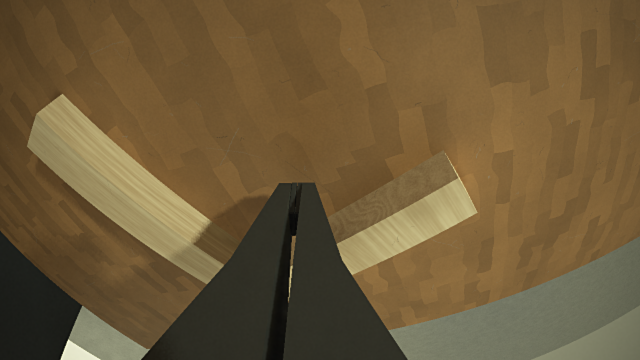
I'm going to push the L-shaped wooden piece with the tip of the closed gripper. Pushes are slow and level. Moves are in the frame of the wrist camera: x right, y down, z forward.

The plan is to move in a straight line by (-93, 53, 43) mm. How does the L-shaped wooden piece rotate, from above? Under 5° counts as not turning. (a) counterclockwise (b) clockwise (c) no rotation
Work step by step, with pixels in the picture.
The push goes from (298, 193) to (152, 277).
In the picture, it goes mostly left.
The center of mass is at (237, 230).
The push's line passes through the center of mass.
Pushing left, through the center of mass, slides it with almost no turn.
Answer: c

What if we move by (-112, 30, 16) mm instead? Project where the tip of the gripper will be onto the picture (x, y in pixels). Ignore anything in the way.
(98, 245)

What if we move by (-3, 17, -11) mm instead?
(286, 243)

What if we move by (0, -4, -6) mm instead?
(297, 184)
